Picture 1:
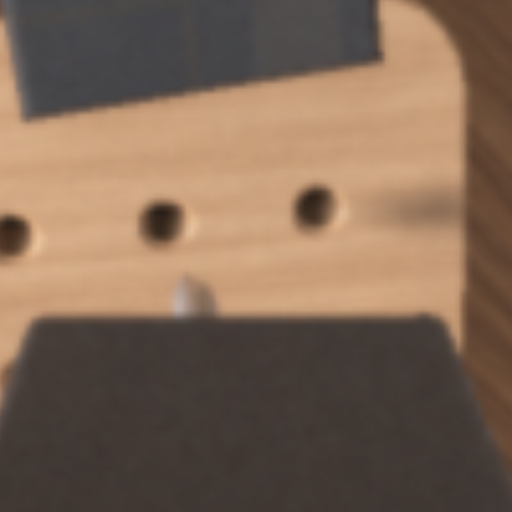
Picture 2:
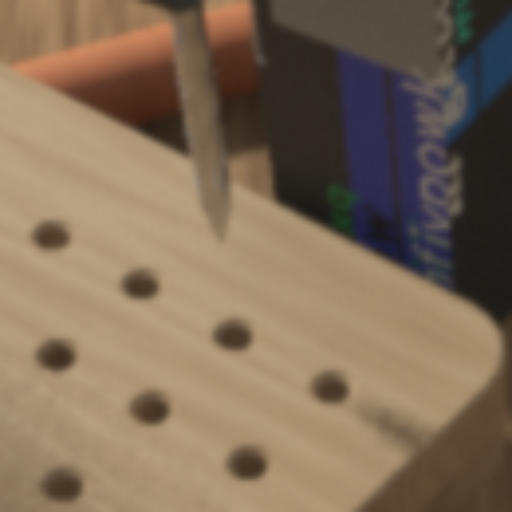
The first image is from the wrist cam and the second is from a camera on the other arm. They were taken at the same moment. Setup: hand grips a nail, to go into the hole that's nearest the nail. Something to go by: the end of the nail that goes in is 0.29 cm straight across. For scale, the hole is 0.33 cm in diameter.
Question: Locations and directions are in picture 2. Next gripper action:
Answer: It's lined up and straight, so push it straight in.
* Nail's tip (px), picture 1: (185, 277)
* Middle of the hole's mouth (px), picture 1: (167, 224)
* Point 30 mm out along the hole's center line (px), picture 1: (222, 383)
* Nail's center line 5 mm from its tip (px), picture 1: (193, 302)
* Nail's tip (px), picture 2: (221, 240)
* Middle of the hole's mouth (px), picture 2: (235, 334)
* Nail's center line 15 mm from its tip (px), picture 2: (200, 101)
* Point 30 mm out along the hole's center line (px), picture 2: (195, 65)
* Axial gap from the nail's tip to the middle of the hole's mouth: 11.3 mm
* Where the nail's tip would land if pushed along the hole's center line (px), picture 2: (235, 334)
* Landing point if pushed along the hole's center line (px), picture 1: (167, 224)
